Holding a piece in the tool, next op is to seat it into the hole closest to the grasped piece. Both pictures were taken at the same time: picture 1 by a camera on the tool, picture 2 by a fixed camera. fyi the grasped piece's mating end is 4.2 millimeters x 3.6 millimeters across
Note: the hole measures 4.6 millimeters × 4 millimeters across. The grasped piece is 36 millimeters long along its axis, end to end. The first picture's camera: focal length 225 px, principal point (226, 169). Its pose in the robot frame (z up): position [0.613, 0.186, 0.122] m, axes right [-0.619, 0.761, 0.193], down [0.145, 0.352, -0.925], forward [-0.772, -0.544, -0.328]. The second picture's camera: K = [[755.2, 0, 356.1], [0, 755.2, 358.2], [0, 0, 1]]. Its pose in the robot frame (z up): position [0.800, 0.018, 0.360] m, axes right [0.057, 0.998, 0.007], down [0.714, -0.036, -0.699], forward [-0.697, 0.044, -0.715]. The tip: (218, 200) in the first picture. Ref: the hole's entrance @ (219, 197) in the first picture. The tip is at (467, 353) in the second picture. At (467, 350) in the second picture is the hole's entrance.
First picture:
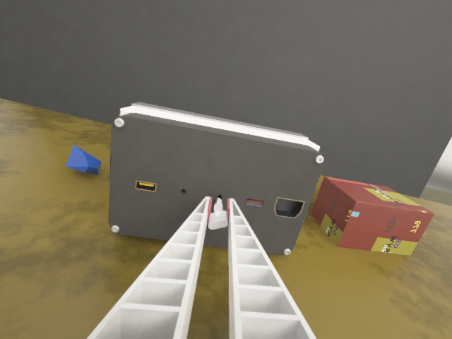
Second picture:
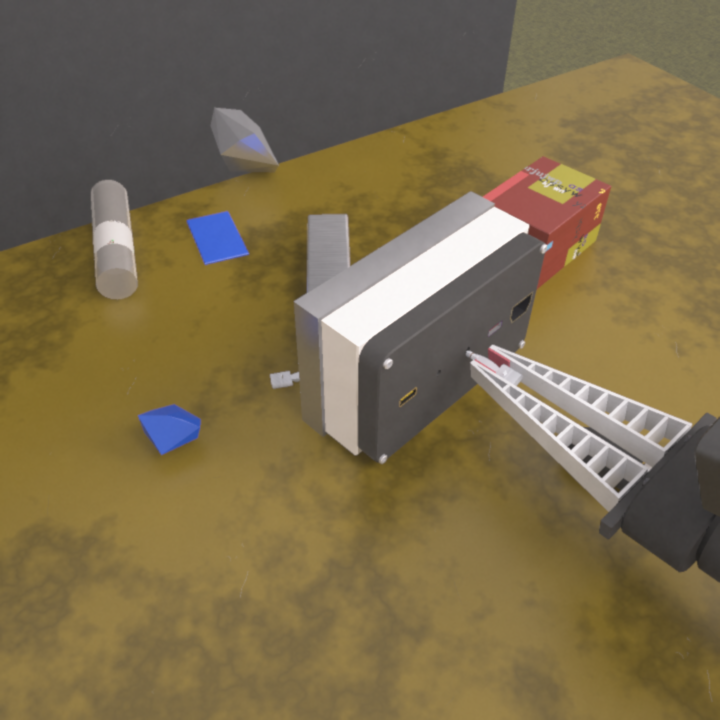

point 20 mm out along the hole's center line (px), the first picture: (220, 212)
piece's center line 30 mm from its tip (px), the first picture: (218, 220)
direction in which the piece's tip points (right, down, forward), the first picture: [-0.02, -0.24, 0.97]
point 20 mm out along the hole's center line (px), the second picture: (495, 367)
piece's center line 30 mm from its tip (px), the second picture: (508, 377)
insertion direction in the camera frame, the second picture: [-0.71, -0.51, 0.49]
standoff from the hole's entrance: 0.3 mm
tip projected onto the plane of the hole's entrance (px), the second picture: (467, 353)
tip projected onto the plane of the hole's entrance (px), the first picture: (218, 200)
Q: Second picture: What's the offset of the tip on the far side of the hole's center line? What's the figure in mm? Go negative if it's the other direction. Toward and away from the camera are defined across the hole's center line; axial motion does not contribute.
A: 1.7
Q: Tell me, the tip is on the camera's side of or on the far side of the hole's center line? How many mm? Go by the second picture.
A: far side, 1.7 mm
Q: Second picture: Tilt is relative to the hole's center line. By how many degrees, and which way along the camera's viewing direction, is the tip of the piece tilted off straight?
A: 6° away from the camera
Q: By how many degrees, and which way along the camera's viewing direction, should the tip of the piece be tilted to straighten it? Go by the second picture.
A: 6° toward the camera
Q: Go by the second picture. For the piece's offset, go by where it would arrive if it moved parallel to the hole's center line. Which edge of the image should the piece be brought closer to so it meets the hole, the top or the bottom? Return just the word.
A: top
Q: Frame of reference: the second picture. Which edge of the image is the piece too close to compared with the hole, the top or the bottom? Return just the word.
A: bottom
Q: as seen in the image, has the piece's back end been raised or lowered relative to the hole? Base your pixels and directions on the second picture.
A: it's been raised.
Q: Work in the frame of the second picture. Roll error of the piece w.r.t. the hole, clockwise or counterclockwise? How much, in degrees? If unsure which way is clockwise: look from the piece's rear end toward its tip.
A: Hard to tell from this view: somewhere between 5 degrees clockwise and 39 degrees counterclockwise. A closer look or another angle would help.
